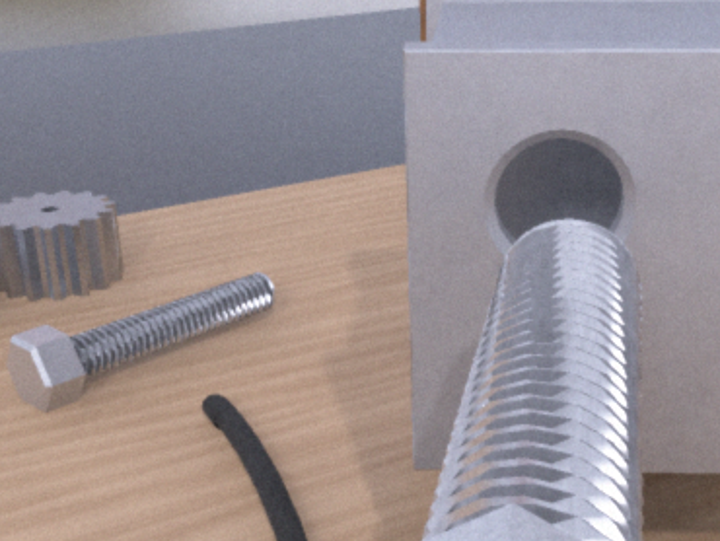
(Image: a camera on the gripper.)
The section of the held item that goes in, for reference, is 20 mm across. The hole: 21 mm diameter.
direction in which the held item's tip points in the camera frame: [0.14, -0.44, 0.89]
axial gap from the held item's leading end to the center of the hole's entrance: 33 mm
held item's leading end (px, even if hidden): (568, 284)
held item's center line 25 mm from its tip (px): (558, 361)

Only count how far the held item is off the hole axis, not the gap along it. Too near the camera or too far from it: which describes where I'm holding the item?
Too far from it.
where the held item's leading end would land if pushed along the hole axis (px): (559, 212)
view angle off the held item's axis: 22 degrees
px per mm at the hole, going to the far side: 6.0

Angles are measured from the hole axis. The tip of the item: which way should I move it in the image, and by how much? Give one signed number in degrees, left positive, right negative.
6°
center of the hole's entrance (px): (559, 205)
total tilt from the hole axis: 6 degrees
